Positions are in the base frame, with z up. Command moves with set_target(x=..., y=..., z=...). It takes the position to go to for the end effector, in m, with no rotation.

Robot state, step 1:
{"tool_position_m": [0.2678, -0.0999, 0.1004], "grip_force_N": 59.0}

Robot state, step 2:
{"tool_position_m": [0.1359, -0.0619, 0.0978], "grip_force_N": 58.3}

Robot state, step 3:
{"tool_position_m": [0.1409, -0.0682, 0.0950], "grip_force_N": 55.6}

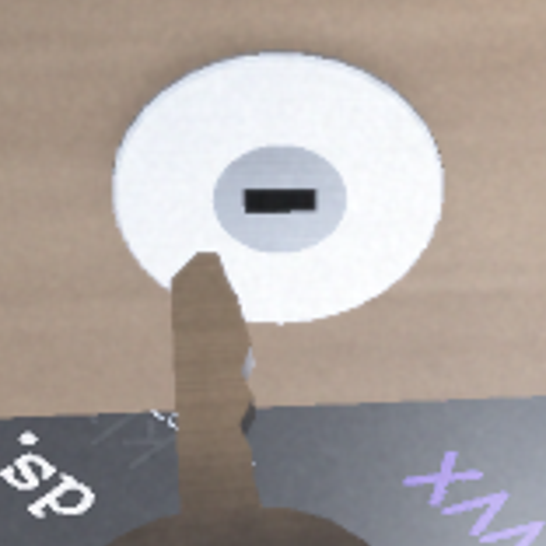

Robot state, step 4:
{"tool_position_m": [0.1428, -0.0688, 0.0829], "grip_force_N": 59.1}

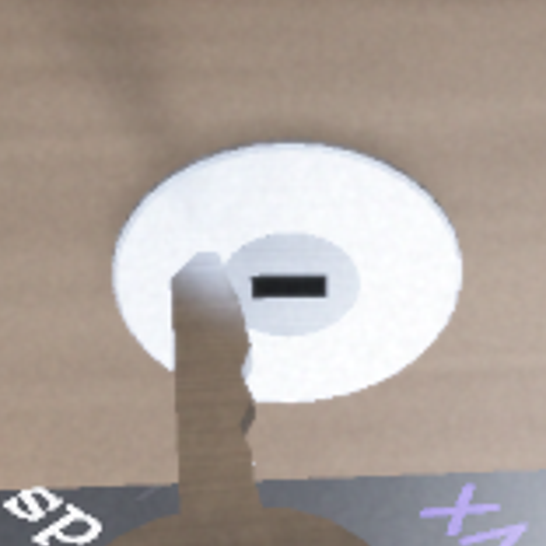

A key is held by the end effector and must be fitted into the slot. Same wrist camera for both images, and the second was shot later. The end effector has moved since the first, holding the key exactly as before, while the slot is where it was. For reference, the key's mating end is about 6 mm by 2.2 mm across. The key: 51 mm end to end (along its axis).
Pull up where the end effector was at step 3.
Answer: [0.1409, -0.0682, 0.0950]
